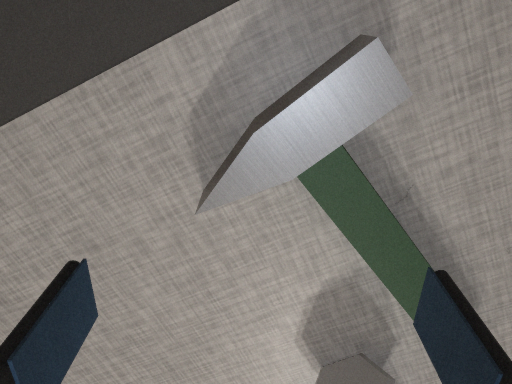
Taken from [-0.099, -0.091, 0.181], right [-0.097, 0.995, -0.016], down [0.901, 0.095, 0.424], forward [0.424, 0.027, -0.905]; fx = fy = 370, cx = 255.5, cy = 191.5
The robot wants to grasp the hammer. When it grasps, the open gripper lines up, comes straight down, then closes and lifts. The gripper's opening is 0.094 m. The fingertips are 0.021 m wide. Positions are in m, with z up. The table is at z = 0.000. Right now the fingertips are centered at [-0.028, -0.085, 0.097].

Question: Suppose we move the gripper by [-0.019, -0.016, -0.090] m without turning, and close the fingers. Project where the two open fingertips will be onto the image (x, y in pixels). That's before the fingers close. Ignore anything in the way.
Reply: [133, 132] and [327, 136]

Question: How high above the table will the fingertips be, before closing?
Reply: 0.007 m

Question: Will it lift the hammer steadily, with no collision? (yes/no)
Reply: no

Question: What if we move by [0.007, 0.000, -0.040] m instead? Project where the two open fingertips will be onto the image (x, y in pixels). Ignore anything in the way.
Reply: [138, 233] and [376, 239]

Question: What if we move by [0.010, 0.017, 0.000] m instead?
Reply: [151, 319] and [465, 327]

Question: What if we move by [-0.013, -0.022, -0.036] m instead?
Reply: [68, 189] and [329, 195]

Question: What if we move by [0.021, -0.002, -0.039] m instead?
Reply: [133, 266] and [364, 272]

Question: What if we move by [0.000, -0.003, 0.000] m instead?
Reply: [84, 287] and [411, 295]
